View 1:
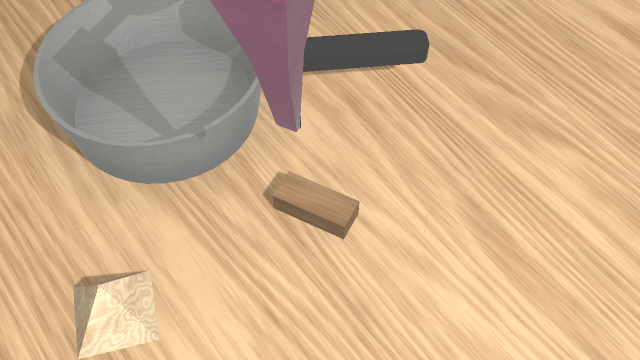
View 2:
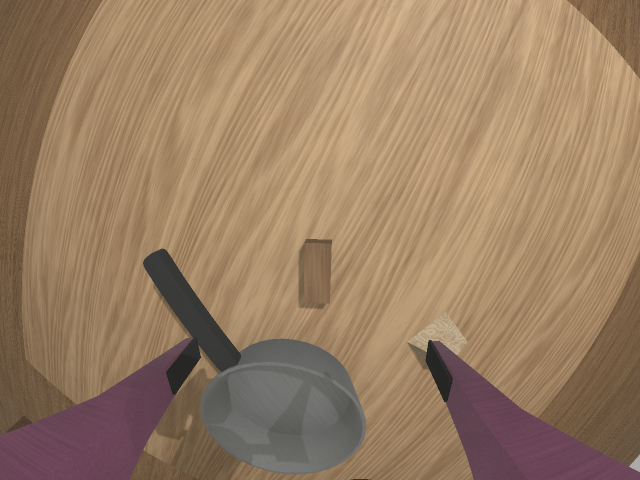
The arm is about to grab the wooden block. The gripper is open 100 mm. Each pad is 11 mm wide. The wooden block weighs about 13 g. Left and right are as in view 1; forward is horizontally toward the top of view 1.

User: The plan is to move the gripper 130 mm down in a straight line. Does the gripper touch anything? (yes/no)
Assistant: no
